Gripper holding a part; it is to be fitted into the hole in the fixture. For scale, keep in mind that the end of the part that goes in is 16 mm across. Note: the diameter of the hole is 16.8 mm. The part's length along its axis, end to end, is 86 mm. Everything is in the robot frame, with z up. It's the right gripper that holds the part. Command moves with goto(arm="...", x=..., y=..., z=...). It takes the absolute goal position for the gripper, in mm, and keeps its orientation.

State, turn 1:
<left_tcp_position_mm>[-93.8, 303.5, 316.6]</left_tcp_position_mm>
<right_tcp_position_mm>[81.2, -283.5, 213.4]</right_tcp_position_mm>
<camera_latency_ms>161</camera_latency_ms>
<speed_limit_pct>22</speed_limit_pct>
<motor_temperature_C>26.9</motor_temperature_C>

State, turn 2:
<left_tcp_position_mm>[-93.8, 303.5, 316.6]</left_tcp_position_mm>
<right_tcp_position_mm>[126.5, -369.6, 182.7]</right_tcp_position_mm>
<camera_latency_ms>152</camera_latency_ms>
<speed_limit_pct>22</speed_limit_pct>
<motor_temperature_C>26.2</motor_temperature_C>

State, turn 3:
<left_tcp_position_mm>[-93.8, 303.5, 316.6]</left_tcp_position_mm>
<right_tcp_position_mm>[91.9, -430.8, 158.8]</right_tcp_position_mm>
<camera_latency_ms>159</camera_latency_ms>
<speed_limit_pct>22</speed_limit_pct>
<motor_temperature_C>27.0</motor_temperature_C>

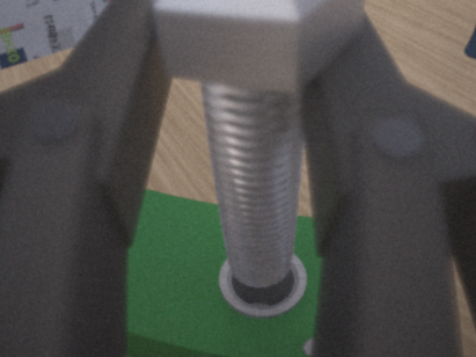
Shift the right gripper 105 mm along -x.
goto(arm="right", x=-13.1, y=-430.8, z=158.8)
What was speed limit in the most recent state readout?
22%
